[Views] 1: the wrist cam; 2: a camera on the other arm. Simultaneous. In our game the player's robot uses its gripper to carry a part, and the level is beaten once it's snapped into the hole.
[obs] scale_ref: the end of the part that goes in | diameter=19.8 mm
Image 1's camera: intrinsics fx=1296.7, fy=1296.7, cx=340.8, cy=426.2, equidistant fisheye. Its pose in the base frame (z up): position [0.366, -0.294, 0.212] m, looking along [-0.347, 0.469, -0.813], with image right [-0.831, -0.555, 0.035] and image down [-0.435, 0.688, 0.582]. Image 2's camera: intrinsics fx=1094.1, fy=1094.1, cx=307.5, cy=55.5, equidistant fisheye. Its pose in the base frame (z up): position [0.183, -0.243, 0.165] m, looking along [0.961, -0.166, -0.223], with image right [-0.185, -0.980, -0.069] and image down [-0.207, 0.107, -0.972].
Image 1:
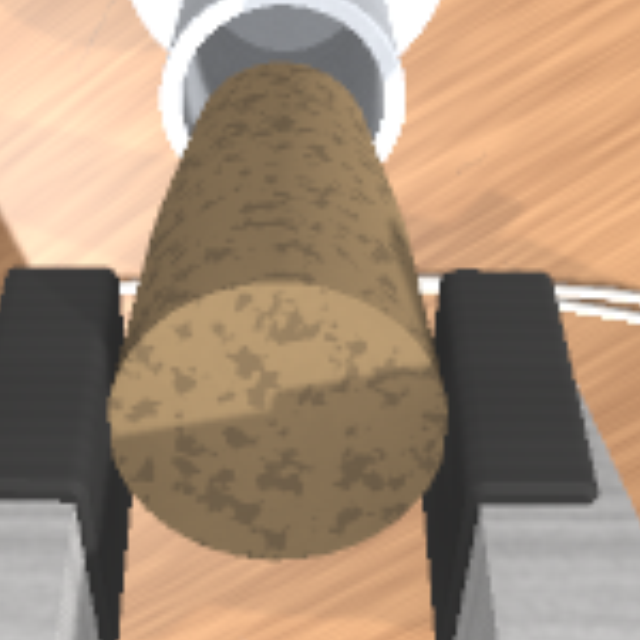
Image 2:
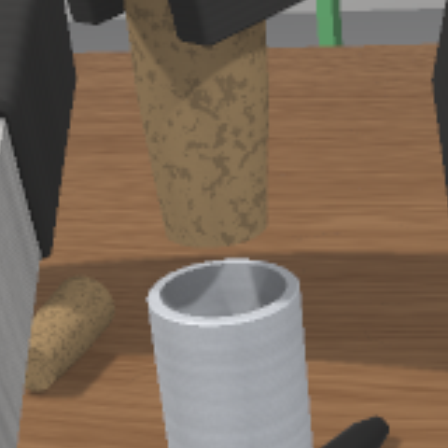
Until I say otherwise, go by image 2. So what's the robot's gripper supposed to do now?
It's lined up and straight, so push it straight in.
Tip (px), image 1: [281, 143]
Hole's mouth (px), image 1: [282, 102]
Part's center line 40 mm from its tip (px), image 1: [278, 387]
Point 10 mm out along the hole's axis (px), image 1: [282, 141]
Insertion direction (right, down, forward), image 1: [-0.03, -0.58, 0.81]
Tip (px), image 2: [216, 227]
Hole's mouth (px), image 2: [223, 288]
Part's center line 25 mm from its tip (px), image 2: [201, 71]
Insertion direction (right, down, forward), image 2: [0.07, 0.97, 0.22]
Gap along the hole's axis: 1.0 cm
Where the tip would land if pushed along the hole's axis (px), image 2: [222, 288]
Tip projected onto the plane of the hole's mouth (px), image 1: [281, 102]
